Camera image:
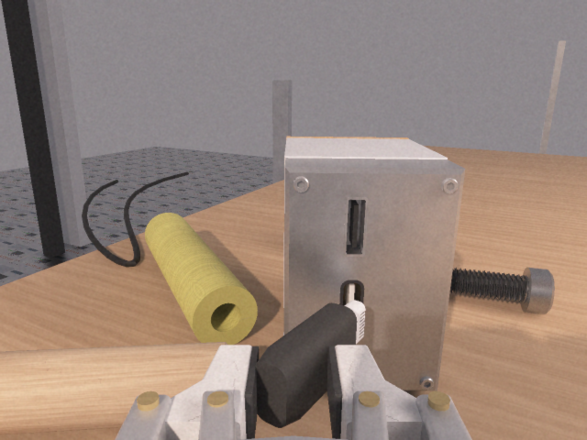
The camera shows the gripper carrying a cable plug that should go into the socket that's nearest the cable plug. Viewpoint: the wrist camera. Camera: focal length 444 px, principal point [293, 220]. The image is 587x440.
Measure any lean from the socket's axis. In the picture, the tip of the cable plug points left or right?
right
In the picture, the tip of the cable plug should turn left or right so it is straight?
left
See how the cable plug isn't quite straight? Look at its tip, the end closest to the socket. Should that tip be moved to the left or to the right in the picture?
Left
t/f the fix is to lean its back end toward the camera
false
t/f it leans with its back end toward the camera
true
